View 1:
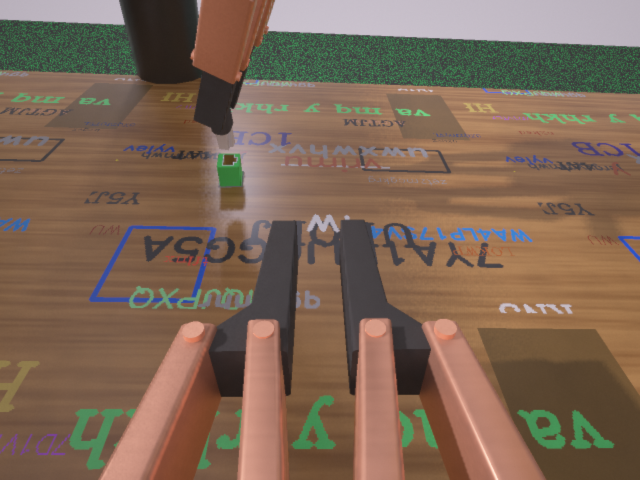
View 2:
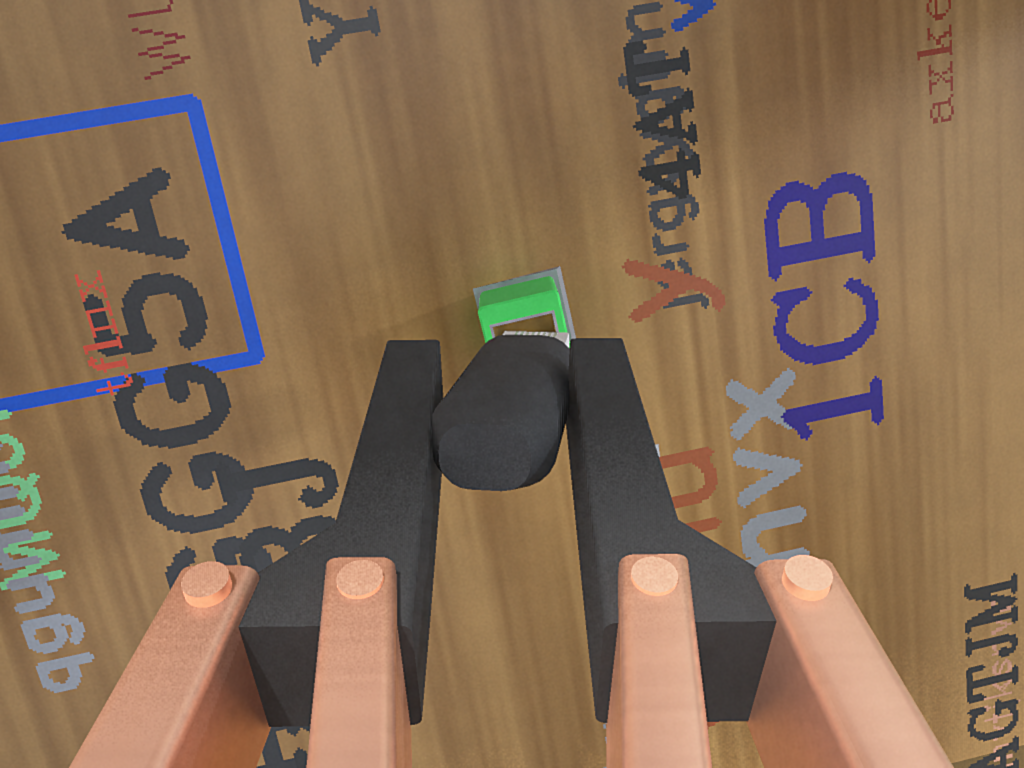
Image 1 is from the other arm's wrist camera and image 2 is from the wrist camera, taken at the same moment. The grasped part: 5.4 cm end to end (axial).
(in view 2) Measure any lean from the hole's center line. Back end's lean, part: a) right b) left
b
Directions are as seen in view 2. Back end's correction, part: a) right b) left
a
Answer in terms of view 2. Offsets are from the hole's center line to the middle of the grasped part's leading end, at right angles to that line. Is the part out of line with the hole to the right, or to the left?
right
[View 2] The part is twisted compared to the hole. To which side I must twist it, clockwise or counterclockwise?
Counterclockwise
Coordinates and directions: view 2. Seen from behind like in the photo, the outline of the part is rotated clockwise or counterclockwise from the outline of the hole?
clockwise
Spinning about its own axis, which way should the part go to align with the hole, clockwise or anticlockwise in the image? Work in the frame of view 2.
It should go anticlockwise.
